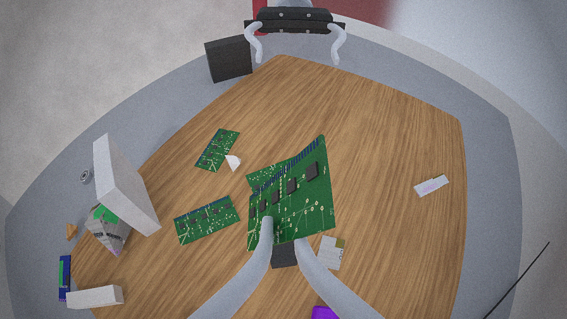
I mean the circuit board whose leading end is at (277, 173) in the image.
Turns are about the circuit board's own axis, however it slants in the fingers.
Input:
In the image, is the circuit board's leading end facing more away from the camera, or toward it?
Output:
away
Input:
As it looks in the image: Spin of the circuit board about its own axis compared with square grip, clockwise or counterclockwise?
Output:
clockwise
